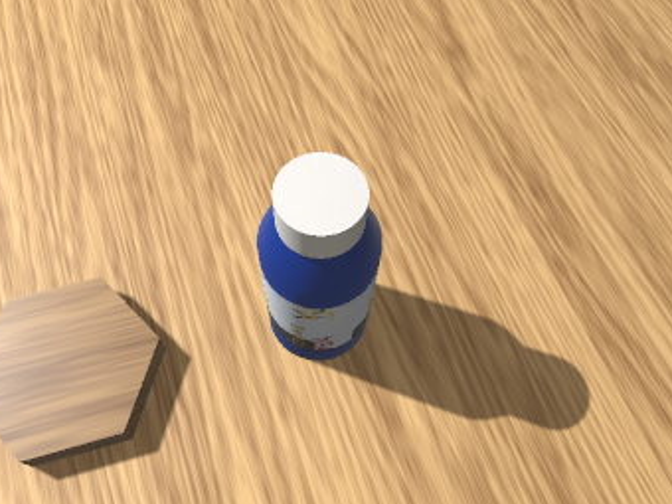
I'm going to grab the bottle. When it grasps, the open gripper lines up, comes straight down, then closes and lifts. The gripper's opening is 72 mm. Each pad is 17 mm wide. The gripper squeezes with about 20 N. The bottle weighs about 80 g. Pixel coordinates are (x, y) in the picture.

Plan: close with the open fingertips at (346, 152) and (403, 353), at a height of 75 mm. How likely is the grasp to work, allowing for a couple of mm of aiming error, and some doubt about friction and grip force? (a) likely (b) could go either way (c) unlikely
b
